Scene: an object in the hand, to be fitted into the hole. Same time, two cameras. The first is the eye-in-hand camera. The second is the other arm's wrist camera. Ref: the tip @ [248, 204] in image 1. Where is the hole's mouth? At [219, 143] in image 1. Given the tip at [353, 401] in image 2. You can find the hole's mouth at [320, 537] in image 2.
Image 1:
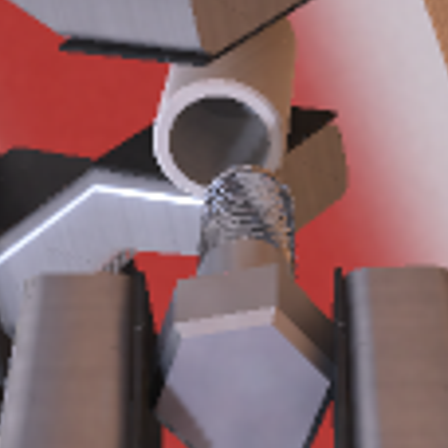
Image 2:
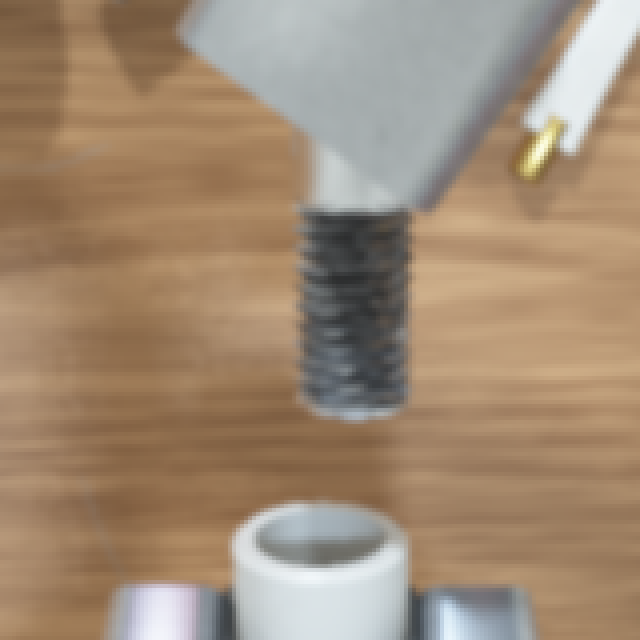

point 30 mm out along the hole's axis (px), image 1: [187, 308]
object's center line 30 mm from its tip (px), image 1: [242, 392]
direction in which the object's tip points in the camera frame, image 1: [-0.02, -0.50, 0.87]
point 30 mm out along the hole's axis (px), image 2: [312, 90]
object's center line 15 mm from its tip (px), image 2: [353, 177]
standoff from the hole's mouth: 8.8 mm
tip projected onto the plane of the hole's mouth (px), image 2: [354, 519]
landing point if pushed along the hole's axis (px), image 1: [254, 161]
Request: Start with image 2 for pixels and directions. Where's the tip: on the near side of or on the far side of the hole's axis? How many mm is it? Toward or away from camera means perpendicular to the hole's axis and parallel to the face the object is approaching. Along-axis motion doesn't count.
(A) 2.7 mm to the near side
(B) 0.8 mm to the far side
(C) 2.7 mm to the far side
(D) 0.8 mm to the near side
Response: C
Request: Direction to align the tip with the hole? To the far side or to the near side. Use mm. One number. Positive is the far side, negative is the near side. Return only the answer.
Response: -2.7
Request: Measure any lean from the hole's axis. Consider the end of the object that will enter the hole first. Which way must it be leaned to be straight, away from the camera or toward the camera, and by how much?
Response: Away from the camera, 3°
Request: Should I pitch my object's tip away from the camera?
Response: Yes.
